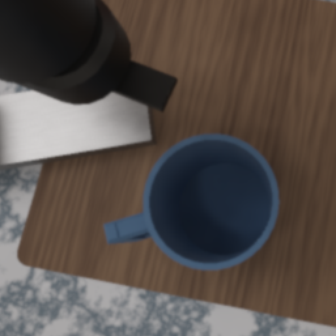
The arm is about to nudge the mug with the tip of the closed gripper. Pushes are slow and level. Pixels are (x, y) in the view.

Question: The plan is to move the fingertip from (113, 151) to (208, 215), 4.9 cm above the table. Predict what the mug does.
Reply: It slides, and turns counterclockwise by about 10° (seen from above).
